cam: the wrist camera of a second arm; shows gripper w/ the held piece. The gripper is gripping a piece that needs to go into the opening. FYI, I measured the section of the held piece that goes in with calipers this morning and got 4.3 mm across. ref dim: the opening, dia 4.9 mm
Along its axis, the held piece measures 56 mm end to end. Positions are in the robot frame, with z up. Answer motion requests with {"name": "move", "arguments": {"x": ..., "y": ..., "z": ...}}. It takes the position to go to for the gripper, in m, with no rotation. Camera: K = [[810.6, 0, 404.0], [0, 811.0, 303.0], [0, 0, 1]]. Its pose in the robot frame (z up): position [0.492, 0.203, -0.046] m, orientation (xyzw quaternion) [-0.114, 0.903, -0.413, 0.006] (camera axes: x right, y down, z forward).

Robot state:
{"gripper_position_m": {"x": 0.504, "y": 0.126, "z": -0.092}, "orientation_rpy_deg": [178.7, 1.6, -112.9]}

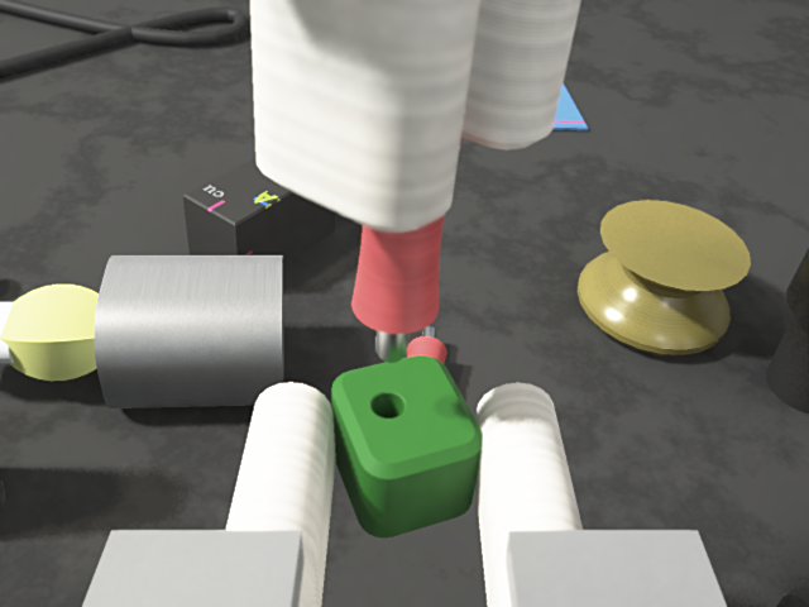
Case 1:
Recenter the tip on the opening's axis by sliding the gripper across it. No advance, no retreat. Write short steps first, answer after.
Now at {"x": 0.504, "y": 0.126, "z": -0.092}
Move by {"x": 0.000, "y": -0.001, "z": 0.000}
x: 0.504 + 0.000 = 0.504
y: 0.126 - 0.001 = 0.125
z: -0.092 + 0.000 = -0.092
Answer: {"name": "move", "arguments": {"x": 0.504, "y": 0.125, "z": -0.092}}
